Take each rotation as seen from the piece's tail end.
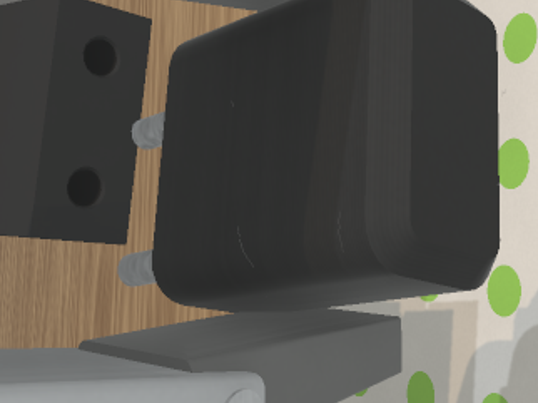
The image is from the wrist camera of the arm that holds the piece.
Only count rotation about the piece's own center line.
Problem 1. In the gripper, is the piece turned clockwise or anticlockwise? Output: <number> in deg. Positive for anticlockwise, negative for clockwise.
-14

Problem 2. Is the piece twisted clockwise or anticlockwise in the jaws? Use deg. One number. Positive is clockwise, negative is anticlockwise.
14
